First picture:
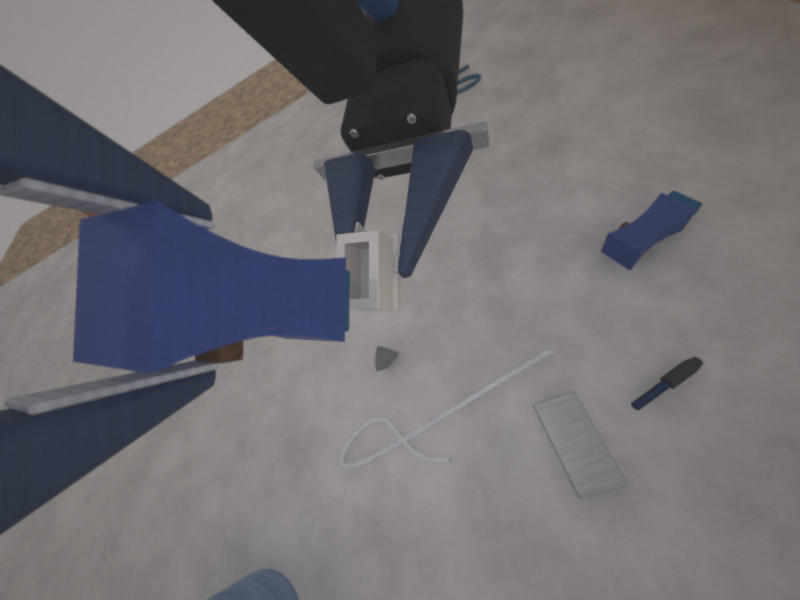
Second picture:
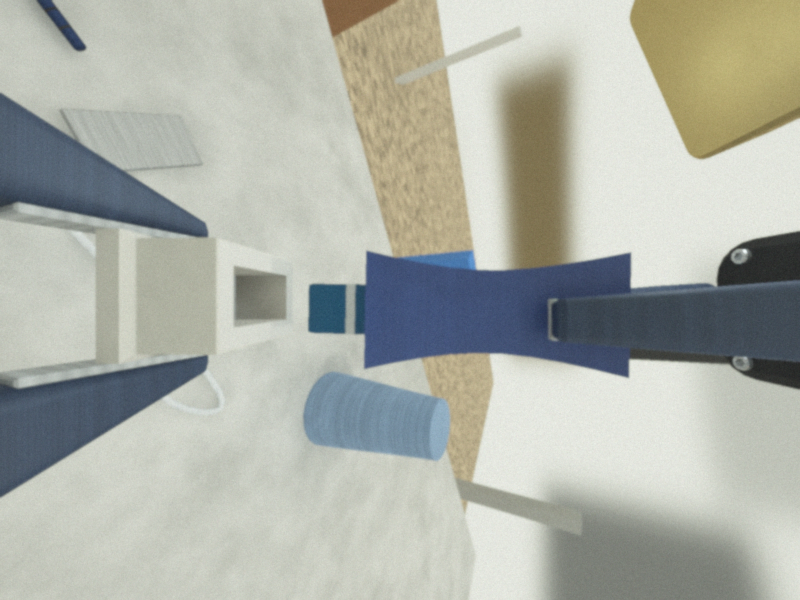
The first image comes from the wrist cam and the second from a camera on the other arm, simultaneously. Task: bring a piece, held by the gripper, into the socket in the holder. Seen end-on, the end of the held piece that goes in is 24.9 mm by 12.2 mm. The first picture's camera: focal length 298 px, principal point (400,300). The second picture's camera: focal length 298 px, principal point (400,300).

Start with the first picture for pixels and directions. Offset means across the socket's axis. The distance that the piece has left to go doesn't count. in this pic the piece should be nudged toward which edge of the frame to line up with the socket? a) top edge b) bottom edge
a
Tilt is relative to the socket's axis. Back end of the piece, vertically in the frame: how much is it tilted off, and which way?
2°, up
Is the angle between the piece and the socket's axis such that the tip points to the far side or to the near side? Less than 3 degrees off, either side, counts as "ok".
ok
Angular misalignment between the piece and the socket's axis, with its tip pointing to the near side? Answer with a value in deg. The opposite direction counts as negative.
1
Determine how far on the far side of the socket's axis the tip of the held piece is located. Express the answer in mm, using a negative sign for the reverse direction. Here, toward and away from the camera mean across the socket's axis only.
1.2
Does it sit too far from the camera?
Yes.
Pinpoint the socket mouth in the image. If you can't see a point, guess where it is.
(356,270)
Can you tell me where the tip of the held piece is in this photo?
(337,301)
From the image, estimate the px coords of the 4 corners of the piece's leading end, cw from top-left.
(327,273), (349,272), (349,329), (326,328)
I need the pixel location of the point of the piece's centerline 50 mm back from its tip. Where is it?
(226,294)
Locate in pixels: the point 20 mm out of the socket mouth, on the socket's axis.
(329,265)
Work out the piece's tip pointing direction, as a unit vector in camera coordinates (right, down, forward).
[0.40, 0.04, 0.91]
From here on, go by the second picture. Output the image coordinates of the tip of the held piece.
(323,307)
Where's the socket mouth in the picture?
(264,297)
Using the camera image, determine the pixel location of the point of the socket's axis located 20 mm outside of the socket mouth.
(346,297)
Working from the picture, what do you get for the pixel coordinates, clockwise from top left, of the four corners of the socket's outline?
(233,265), (286,275), (286,319), (233,327)
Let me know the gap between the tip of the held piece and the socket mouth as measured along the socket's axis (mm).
10.5 mm
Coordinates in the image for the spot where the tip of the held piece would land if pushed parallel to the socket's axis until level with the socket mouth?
(287,307)
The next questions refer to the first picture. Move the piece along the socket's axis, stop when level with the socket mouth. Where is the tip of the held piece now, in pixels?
(351,301)
